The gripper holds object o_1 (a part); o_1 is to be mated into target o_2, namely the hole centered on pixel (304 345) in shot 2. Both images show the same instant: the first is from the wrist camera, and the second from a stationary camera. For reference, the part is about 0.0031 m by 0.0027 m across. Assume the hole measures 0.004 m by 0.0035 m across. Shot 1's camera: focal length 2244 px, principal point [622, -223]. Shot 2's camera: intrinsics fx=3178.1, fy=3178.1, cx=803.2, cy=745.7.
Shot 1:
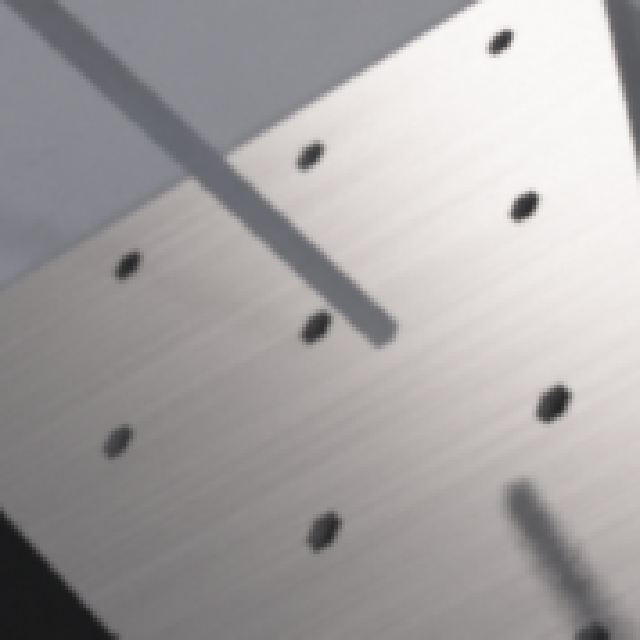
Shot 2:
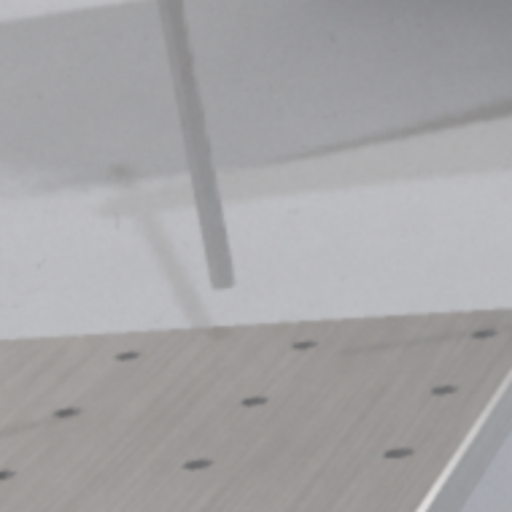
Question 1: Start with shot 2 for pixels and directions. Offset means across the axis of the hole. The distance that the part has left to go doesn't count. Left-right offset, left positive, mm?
8.8 mm
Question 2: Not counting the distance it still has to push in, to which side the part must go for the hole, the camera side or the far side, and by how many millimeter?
To the far side, 7.2 mm.
